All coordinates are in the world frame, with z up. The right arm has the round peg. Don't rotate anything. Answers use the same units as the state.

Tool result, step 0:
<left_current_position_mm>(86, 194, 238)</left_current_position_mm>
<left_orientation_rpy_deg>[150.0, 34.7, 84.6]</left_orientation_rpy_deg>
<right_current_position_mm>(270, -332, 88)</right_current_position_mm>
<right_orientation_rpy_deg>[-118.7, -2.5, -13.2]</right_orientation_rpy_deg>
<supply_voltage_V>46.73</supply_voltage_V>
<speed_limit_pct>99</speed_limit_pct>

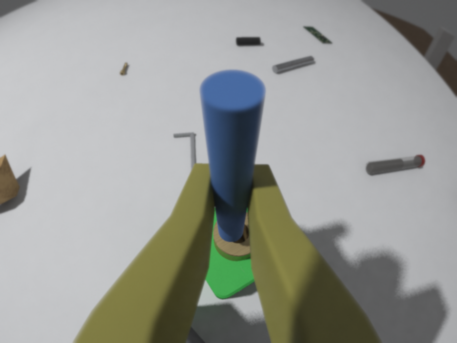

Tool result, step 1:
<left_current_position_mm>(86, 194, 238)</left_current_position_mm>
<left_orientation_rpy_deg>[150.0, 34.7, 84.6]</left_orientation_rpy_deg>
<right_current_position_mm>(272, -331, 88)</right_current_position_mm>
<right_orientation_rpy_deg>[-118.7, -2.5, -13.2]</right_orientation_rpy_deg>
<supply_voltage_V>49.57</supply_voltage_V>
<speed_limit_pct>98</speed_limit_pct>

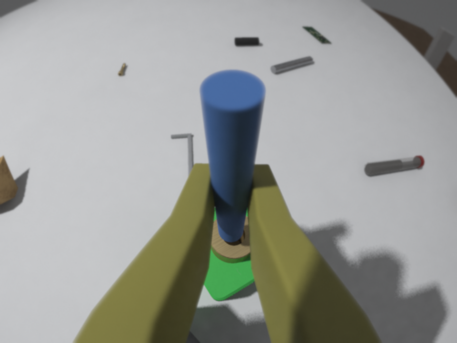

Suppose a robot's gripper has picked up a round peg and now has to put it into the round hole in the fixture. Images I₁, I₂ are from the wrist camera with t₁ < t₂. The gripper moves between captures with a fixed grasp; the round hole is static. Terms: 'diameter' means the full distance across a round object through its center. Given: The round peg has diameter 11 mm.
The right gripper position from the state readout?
(272, -331, 88)
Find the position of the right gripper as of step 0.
(270, -332, 88)
